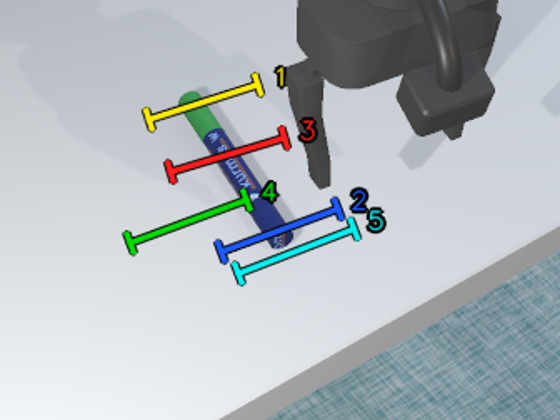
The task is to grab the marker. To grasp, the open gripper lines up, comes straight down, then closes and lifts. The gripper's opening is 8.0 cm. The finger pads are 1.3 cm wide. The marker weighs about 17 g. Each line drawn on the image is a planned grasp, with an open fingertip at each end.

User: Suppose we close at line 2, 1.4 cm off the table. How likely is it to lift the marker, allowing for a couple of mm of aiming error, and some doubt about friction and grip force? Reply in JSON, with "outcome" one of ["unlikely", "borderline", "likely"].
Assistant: {"outcome": "unlikely"}
